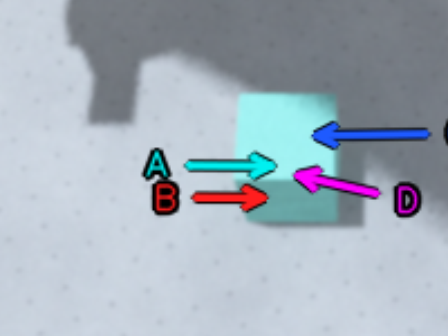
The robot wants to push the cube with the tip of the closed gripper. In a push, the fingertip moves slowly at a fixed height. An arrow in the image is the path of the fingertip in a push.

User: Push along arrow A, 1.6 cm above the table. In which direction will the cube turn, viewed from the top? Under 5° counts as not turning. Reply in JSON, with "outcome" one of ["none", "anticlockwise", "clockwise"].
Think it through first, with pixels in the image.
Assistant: The push goes from (189, 165) to (270, 166).
In the image, it goes mostly right.
The center of mass is at (289, 159). Projected to the push's height, it's at (291, 166).
The push's line passes through the center of mass.
Pushing right, through the center of mass, slides it with almost no turn.
Answer: {"outcome": "none"}
